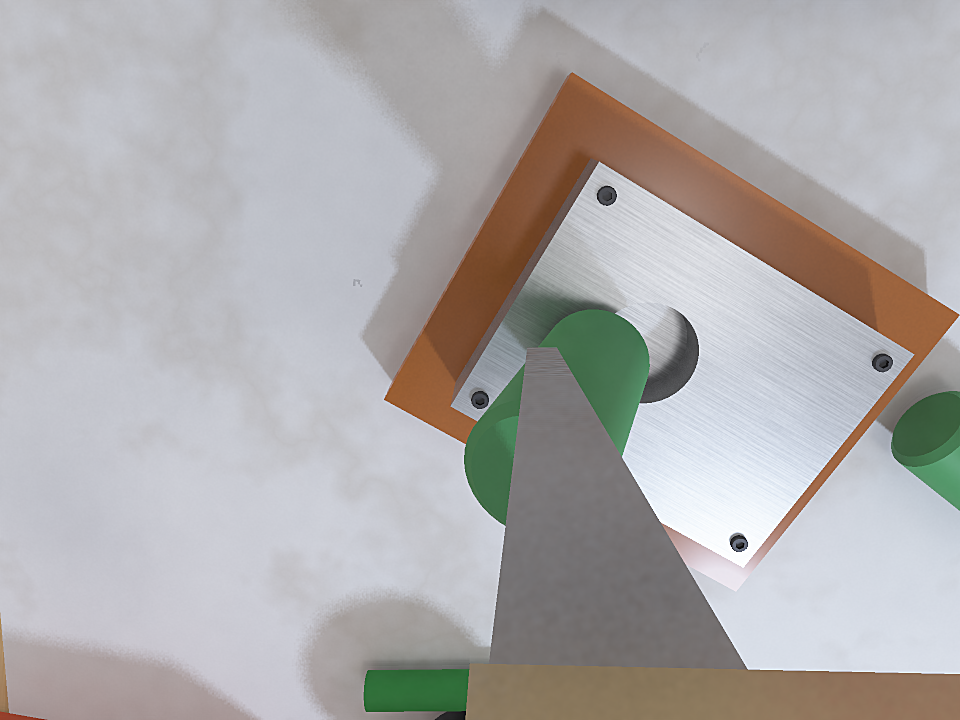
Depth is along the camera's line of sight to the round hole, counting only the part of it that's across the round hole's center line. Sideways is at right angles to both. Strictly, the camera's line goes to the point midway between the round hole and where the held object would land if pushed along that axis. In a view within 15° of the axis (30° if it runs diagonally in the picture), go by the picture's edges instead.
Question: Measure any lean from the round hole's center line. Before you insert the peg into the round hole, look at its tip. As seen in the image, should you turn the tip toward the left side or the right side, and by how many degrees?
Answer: The left side, 15 degrees
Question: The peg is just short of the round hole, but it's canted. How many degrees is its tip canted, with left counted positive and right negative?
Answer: -15°
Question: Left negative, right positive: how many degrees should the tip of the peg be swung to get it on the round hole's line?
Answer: -15°
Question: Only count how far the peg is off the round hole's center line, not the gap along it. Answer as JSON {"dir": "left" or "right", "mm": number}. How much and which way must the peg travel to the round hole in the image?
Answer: {"dir": "right", "mm": 11.1}
